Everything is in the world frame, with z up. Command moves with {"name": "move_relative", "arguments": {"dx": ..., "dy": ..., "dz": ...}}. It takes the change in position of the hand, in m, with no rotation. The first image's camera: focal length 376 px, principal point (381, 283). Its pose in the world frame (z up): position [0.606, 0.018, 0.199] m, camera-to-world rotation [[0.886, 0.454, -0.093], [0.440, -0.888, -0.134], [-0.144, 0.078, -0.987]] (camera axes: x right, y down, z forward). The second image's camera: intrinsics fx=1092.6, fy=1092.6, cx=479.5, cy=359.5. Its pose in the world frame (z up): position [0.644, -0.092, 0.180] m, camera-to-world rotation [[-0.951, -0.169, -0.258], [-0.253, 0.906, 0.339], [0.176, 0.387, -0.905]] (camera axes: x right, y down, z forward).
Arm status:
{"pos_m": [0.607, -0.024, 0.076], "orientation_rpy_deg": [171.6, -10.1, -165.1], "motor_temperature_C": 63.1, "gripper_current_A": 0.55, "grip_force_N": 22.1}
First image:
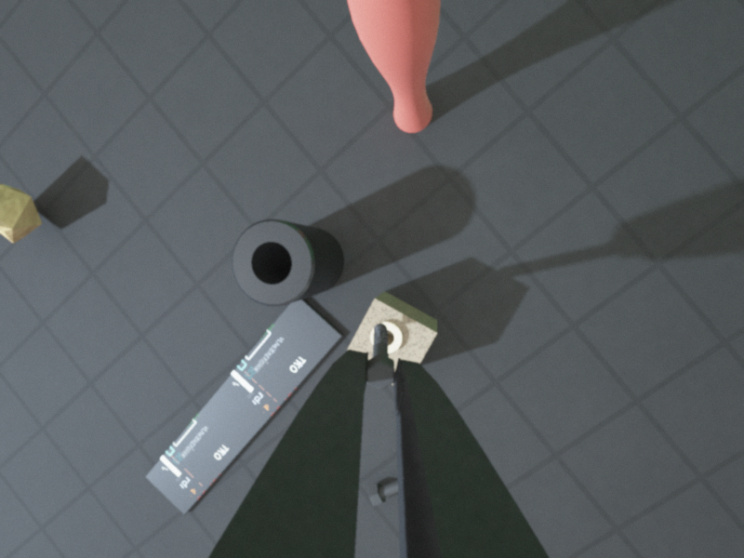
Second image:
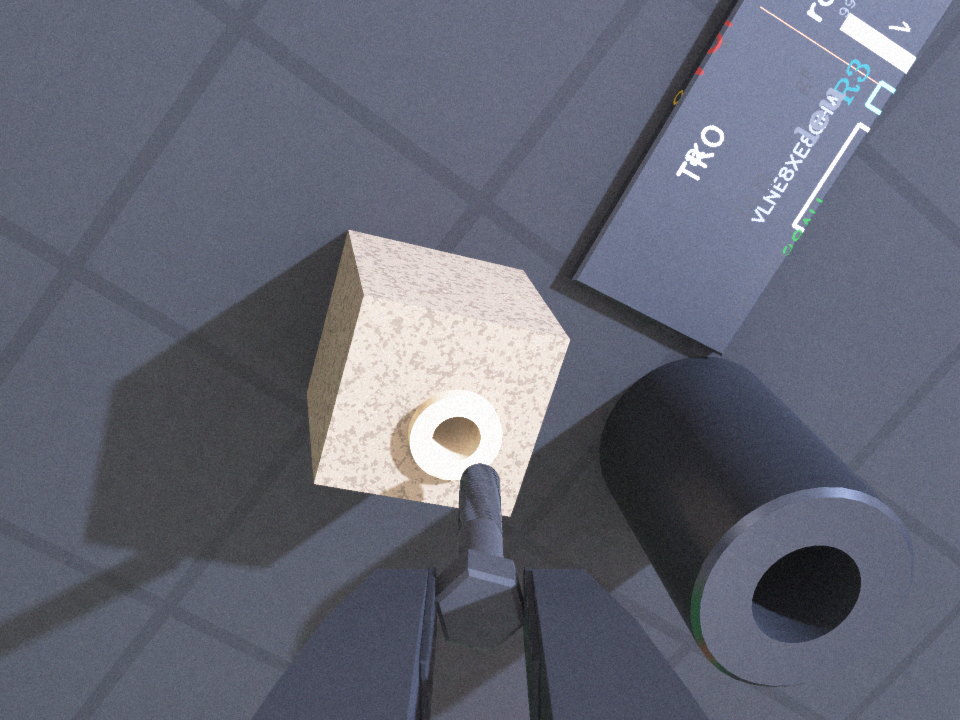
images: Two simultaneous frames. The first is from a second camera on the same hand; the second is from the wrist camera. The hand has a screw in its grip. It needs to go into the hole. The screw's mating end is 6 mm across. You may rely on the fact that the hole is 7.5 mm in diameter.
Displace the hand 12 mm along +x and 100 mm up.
{"name": "move_relative", "arguments": {"dx": 0.012, "dy": 0.000, "dz": 0.100}}

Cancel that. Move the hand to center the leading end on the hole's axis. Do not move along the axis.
{"name": "move_relative", "arguments": {"dx": 0.004, "dy": -0.004, "dz": 0.000}}
